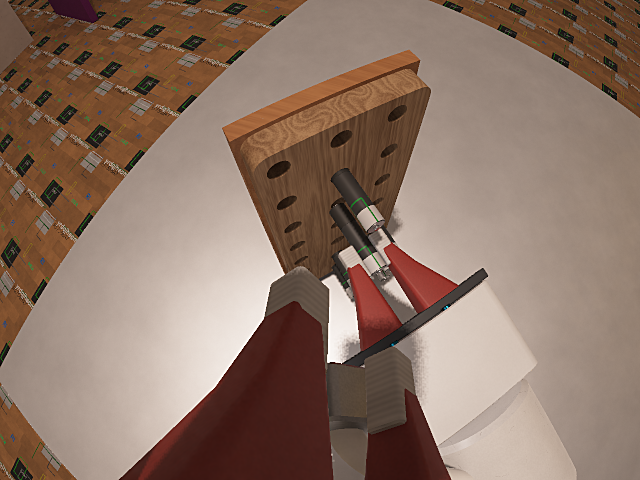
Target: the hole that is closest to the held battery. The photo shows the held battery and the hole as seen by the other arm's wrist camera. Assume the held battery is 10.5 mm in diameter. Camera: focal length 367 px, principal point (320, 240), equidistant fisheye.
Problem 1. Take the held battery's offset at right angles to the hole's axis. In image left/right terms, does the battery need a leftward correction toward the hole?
No

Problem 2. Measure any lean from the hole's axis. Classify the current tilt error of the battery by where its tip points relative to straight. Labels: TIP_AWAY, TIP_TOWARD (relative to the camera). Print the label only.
TIP_TOWARD

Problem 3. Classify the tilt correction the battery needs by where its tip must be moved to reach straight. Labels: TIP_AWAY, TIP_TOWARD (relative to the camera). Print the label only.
TIP_AWAY

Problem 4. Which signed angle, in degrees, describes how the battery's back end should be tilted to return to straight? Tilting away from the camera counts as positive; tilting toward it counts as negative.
-3.0°
